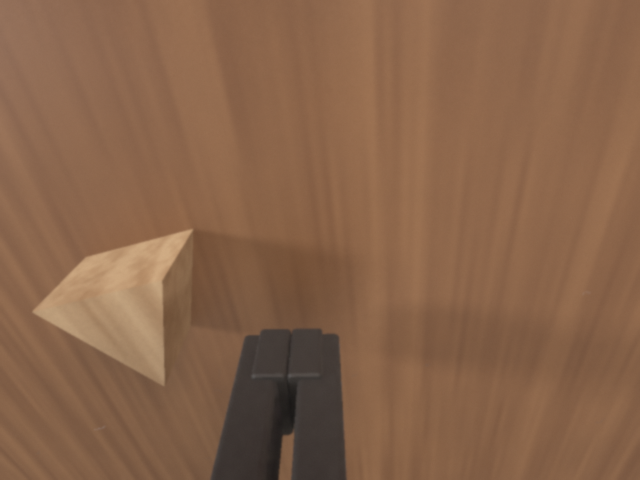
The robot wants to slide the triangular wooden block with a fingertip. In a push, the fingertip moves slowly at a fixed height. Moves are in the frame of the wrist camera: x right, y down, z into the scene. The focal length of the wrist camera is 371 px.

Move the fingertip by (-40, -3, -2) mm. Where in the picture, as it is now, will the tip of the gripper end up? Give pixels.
(145, 348)

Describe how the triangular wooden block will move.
It slides, and turns clockwise by about 50° (seen from above).

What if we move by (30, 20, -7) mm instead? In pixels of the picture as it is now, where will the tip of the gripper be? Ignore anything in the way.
(409, 446)

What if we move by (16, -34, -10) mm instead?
(353, 235)
